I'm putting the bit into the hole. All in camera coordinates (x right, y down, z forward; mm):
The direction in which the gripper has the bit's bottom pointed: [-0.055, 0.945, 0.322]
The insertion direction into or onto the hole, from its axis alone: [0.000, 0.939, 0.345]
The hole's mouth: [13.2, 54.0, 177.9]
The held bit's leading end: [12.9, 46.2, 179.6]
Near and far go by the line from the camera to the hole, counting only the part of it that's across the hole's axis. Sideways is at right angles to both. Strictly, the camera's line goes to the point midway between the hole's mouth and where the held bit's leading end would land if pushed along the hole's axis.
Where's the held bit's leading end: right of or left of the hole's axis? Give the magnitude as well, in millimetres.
Left, 0.6 mm

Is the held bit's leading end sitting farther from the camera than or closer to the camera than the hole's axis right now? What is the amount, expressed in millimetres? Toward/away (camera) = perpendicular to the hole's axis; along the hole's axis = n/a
Farther, 4.3 mm

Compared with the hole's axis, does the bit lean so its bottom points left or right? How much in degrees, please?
Left, 3°

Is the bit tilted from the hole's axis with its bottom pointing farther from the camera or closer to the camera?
Closer
